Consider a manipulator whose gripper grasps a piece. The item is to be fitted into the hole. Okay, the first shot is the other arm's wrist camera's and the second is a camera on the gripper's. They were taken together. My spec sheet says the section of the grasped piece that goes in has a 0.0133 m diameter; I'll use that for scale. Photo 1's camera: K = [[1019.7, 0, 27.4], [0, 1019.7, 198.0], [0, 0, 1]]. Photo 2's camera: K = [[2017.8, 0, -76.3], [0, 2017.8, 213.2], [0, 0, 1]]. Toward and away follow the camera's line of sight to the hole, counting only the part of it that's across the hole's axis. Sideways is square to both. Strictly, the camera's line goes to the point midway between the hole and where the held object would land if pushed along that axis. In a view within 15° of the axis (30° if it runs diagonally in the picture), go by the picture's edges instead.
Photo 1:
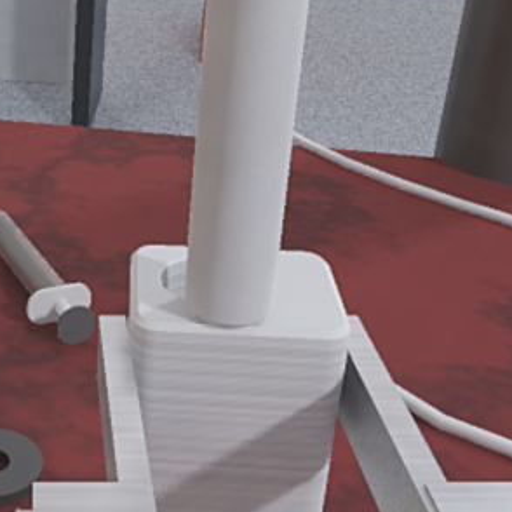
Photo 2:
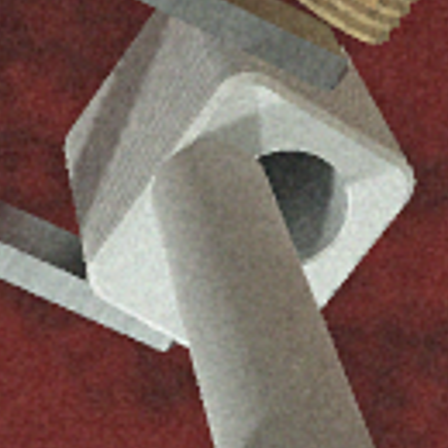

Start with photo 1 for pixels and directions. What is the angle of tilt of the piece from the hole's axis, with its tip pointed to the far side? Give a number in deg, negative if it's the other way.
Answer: 0.0
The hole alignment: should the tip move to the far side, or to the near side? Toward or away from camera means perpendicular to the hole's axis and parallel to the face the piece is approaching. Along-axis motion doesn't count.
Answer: far side
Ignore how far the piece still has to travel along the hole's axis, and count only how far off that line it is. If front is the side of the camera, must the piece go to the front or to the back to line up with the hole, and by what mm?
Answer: To the back, 8 mm.
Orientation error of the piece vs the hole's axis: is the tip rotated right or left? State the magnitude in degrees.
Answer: 0.0°
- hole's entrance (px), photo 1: (205, 278)
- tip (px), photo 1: (227, 307)
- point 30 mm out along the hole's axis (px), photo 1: (220, 102)
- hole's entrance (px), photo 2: (285, 209)
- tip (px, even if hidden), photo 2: (208, 191)
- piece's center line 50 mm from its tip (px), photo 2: (284, 420)
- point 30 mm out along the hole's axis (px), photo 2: (336, 336)
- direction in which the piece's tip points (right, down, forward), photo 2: [-0.01, -0.43, 0.90]
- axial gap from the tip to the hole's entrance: 0 mm
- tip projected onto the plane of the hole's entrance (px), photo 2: (208, 190)
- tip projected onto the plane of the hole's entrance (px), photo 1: (226, 307)
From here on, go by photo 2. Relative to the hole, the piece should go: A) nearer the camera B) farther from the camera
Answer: B
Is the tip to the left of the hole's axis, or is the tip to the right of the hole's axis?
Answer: left
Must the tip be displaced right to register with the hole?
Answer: yes
